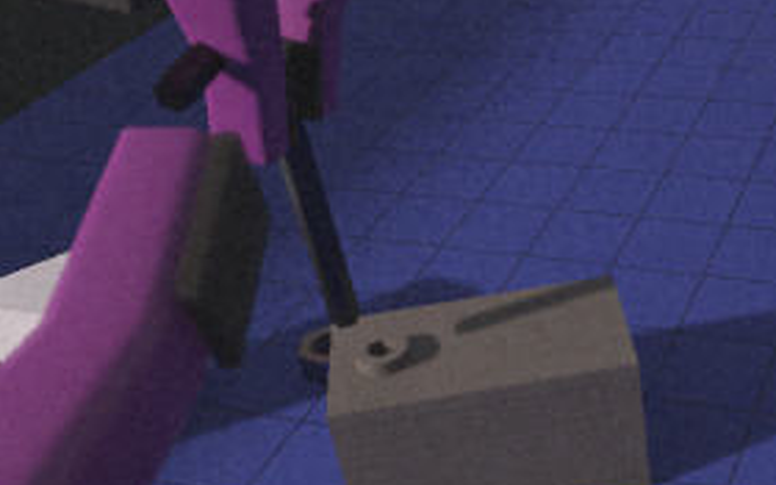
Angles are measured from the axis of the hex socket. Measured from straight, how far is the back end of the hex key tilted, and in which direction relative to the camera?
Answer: 9°, toward the camera
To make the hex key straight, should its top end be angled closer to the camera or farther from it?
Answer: It should be angled farther from the camera.
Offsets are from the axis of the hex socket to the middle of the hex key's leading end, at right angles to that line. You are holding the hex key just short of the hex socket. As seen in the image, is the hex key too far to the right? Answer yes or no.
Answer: No
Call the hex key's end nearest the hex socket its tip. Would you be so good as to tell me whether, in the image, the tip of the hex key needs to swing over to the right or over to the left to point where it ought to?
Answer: It needs to swing 2° over to the left.
